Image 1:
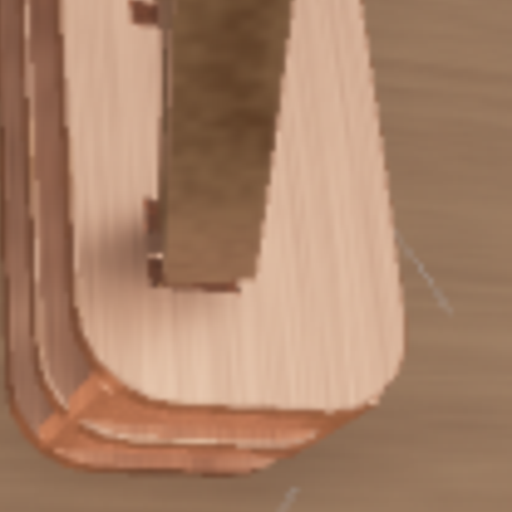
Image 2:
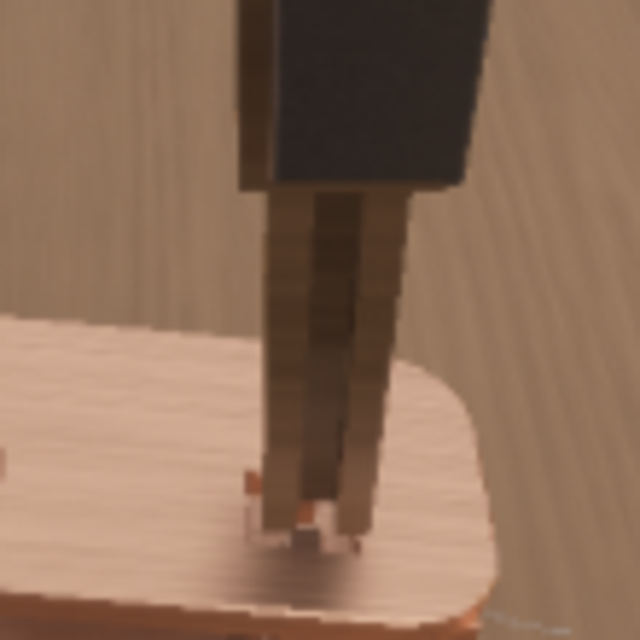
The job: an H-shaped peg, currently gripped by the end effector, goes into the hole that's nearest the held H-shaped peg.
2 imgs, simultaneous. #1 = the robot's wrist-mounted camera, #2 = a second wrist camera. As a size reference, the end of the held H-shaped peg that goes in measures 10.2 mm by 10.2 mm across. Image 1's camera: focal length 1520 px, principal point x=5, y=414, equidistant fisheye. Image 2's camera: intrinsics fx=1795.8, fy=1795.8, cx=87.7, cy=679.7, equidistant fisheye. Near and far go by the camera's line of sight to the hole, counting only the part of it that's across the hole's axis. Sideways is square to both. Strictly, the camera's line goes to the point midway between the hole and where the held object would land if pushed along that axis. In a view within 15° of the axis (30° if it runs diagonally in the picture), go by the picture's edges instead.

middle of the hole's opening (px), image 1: x=192, y=245
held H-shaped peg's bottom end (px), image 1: x=206, y=243
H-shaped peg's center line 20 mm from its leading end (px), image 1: x=213, y=144
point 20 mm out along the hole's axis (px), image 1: x=261, y=172
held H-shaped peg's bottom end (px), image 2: x=314, y=486
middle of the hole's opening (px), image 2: x=303, y=510
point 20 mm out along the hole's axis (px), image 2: x=339, y=343
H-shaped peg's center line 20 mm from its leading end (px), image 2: x=322, y=368
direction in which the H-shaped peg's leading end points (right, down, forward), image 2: [0.07, 0.41, 0.91]
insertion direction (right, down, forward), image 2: [-0.08, 0.68, 0.73]
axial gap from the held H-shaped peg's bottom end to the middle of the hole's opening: 2.5 mm
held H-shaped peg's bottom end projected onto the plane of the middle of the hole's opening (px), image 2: x=310, y=506
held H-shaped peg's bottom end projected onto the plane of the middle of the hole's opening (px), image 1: x=198, y=252

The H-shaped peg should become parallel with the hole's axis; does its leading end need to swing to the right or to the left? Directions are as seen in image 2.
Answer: left

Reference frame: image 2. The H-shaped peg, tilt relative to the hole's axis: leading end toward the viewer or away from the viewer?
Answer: away

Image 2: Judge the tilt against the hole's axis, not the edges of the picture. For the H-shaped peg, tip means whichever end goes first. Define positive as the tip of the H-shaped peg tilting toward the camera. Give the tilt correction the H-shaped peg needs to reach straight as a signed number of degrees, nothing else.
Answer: 20

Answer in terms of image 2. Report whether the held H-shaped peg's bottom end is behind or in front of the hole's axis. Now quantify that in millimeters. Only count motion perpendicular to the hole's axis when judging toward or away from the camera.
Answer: 0.8 mm behind
